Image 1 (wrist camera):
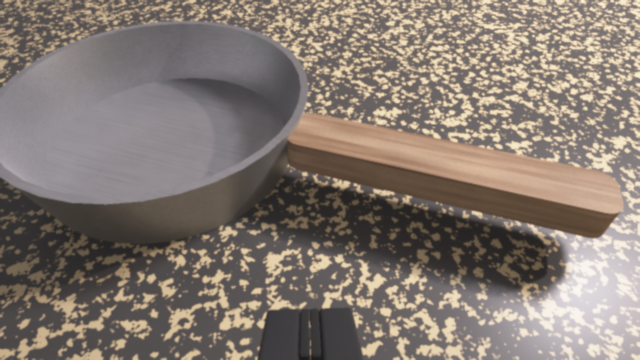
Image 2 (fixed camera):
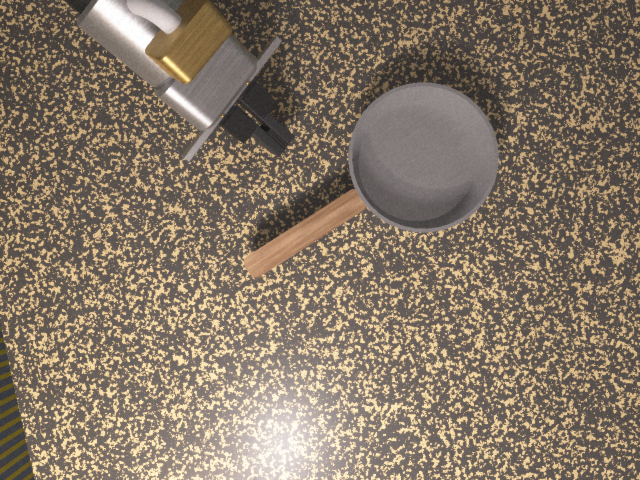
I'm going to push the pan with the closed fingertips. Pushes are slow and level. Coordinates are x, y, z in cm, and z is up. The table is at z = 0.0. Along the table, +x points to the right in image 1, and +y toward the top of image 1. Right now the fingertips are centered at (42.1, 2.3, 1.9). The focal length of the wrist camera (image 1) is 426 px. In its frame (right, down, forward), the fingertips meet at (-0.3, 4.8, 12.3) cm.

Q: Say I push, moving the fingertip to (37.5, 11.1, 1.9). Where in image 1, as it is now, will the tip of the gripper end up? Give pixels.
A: (208, 145)

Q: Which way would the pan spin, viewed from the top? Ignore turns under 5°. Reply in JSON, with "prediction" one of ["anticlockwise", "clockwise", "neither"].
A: {"prediction": "neither"}

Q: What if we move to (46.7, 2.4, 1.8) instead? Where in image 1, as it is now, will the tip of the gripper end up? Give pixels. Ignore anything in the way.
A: (467, 344)

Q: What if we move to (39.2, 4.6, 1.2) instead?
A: (226, 285)

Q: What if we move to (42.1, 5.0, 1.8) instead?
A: (311, 267)
